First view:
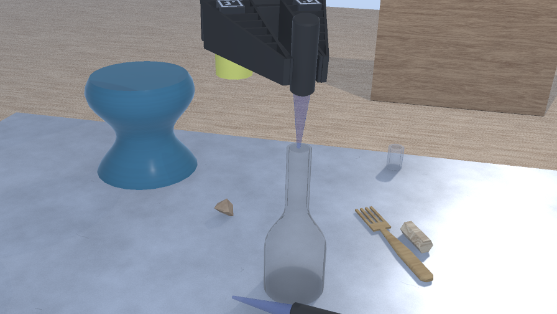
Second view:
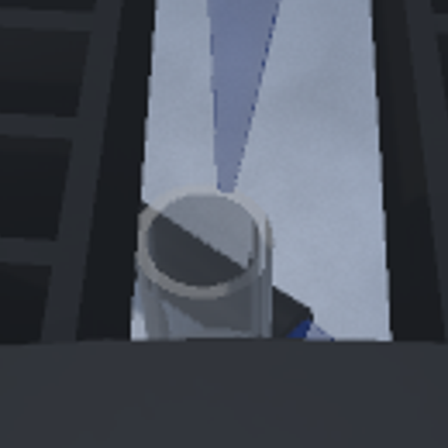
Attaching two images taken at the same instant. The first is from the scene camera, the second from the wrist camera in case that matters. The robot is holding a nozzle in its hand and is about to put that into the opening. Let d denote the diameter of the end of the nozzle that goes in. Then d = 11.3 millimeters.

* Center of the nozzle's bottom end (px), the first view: (298, 147)
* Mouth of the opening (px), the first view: (299, 148)
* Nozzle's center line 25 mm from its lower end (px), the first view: (300, 118)
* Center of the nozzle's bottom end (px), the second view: (226, 187)
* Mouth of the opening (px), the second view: (203, 239)
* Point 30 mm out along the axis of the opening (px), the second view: (196, 115)
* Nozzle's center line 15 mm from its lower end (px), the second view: (234, 104)
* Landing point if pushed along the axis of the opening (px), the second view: (226, 200)
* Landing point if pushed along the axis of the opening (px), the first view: (298, 152)

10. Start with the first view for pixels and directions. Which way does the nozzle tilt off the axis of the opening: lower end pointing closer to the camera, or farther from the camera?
Farther

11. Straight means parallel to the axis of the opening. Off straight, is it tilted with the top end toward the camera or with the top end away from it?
Top toward

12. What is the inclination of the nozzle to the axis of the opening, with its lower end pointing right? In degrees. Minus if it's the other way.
-1

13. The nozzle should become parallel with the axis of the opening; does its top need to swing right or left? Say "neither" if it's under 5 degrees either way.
neither

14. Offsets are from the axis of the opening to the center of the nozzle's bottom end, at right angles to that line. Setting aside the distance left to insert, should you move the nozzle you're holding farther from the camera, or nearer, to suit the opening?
Farther

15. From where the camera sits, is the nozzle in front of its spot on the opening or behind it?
in front

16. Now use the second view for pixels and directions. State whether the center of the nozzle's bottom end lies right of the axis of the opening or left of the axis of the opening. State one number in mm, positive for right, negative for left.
+3

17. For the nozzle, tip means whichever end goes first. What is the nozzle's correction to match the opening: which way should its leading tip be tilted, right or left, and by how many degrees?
Right, 5 degrees

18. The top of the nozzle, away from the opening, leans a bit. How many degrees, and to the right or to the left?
5° to the right

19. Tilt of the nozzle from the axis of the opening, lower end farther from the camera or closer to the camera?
Closer
